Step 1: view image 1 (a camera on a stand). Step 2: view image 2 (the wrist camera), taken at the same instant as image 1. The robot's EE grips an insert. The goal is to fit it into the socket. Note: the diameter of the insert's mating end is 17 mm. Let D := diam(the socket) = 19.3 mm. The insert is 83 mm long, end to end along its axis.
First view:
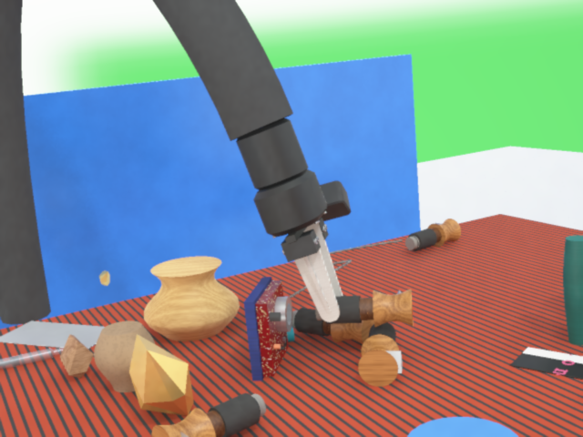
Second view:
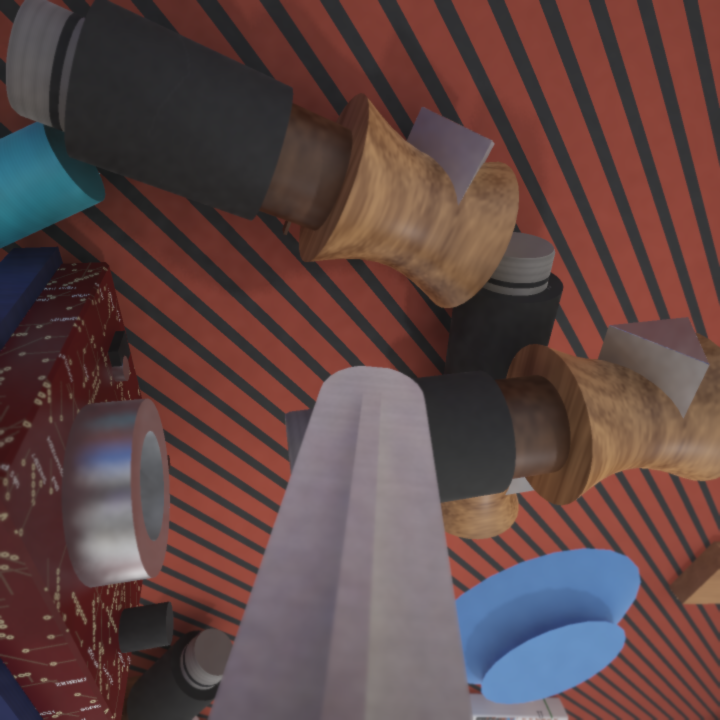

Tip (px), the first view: (316, 310)
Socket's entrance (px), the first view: (289, 314)
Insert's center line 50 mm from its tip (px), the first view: (373, 308)
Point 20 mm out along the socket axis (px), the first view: (311, 313)
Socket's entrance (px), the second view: (153, 484)
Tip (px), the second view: (289, 458)
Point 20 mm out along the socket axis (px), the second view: (265, 471)
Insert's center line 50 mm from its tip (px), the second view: (539, 423)
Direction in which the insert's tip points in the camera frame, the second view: [-0.98, 0.10, -0.18]
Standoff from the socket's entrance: 24 mm
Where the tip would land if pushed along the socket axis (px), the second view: (148, 474)
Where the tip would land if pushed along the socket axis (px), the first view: (289, 311)
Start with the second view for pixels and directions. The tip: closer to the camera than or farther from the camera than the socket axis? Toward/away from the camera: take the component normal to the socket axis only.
Closer
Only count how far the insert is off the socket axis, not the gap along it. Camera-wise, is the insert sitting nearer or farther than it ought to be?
nearer
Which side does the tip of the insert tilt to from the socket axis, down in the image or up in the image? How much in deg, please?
Down, 1.2°
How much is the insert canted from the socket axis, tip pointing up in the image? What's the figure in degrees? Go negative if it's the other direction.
-1.2
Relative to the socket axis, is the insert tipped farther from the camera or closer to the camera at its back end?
Closer
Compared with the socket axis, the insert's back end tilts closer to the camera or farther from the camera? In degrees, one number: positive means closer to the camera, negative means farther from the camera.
1.5
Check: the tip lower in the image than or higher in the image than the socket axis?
Higher
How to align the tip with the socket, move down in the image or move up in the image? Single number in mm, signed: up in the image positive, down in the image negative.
-2
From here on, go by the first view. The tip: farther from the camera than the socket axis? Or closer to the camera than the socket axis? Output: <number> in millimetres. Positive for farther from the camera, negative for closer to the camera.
3
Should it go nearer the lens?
Yes
